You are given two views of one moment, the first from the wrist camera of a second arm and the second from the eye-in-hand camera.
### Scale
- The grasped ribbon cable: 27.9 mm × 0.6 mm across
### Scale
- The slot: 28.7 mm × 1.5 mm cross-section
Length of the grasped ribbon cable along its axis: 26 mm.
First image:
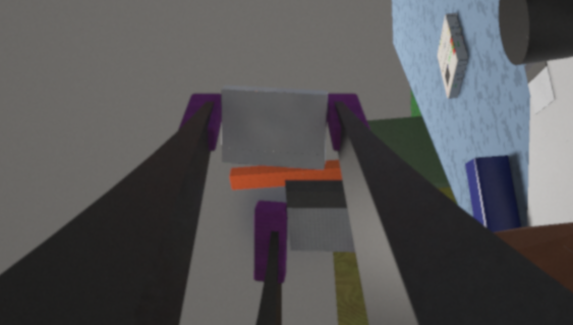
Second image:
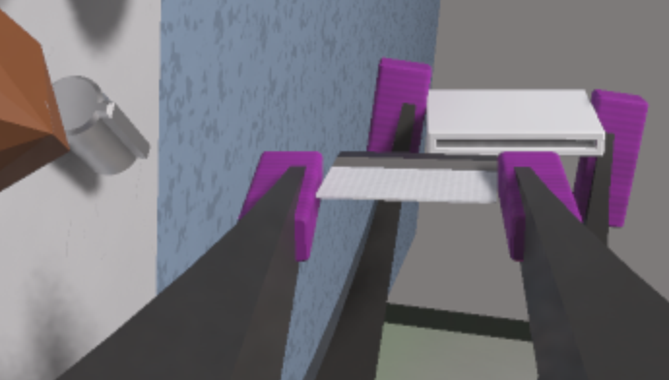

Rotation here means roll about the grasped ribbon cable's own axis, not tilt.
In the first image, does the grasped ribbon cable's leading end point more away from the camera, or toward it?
toward

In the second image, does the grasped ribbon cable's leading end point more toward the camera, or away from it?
away
